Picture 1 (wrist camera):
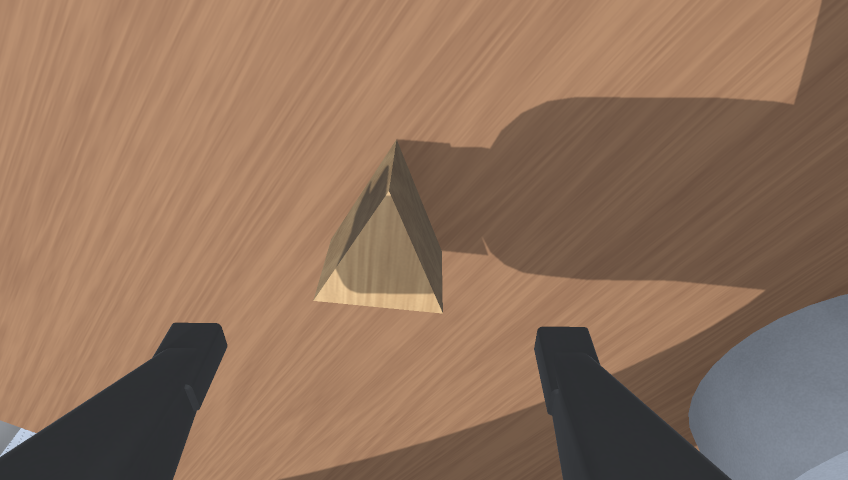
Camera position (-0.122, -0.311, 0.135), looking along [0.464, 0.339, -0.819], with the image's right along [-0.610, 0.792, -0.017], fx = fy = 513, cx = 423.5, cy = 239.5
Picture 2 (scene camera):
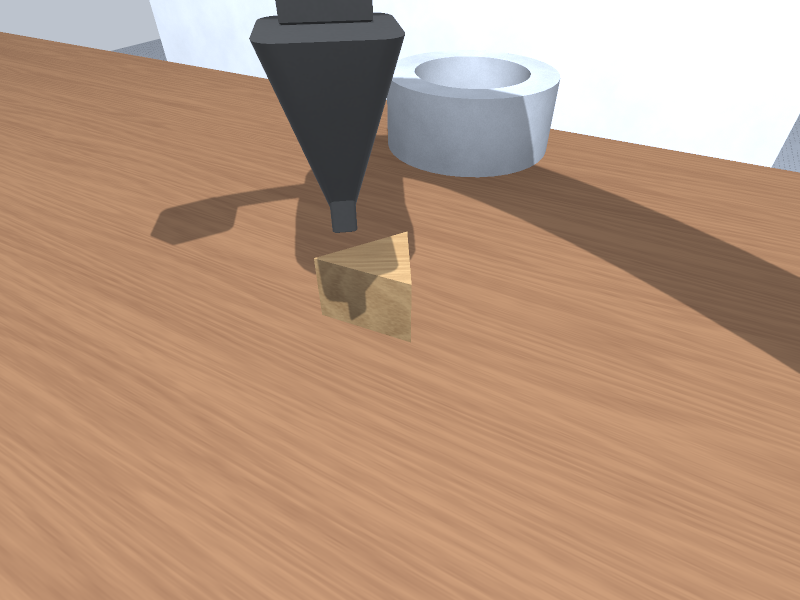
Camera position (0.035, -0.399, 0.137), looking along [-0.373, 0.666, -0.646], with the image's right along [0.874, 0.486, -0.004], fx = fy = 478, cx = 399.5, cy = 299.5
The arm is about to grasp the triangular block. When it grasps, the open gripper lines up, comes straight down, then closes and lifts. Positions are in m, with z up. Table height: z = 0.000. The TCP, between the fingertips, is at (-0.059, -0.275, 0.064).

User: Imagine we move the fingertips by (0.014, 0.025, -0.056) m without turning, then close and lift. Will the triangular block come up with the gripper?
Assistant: No.

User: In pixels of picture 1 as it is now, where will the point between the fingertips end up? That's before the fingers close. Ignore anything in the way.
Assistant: (436, 265)

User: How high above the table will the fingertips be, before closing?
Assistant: 0.008 m
